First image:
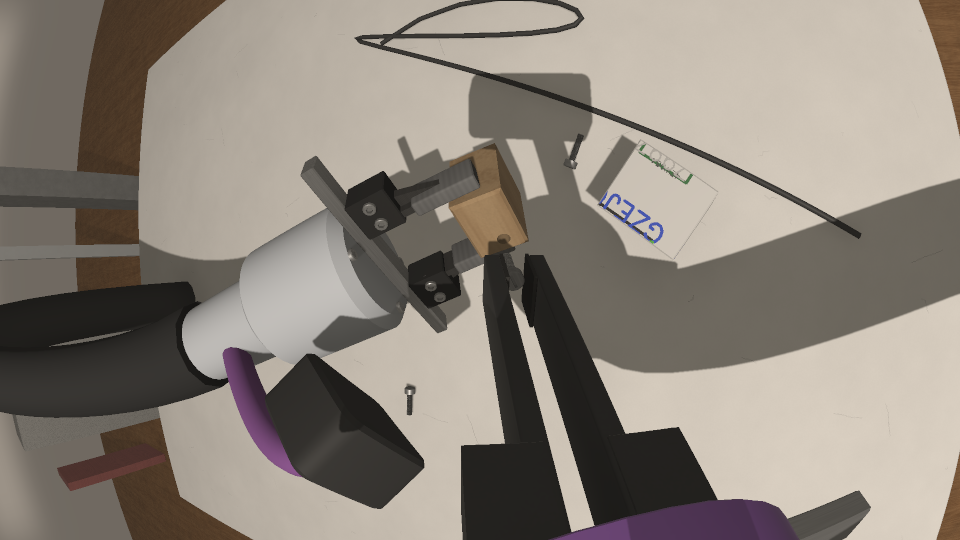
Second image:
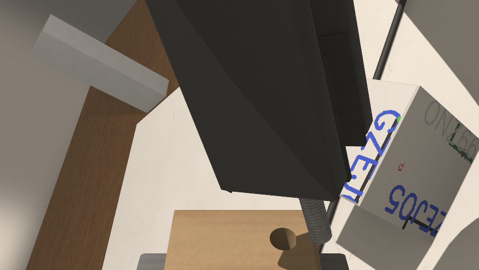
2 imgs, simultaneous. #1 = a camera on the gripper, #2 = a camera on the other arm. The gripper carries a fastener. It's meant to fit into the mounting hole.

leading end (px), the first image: [506, 257]
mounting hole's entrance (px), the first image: [503, 238]
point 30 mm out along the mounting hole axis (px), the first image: [510, 299]
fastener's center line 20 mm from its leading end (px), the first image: [513, 281]
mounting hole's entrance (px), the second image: [283, 238]
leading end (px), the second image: [321, 236]
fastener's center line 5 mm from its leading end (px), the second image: [315, 215]
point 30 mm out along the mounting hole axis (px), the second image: [297, 106]
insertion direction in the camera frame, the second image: [0.00, 0.78, 0.62]
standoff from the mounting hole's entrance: 0.003 m
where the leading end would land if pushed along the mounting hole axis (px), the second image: [319, 247]
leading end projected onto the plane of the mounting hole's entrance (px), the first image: [505, 251]
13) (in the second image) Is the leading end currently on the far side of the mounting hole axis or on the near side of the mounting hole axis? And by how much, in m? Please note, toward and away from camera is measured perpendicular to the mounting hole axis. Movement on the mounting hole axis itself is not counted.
0.000 m
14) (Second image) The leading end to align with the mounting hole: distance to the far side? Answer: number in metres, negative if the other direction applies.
0.000
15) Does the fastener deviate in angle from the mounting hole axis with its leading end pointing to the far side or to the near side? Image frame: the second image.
near side
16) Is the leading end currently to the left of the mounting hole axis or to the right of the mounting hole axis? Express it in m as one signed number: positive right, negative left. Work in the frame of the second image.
0.007
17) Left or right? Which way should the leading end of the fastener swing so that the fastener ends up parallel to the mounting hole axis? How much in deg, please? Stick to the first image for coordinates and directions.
right, 4 degrees
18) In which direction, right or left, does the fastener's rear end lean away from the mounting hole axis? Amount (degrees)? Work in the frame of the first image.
right, 4 degrees
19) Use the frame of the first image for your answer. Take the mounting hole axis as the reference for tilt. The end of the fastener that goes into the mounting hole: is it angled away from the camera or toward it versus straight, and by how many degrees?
Away from the camera, 19°
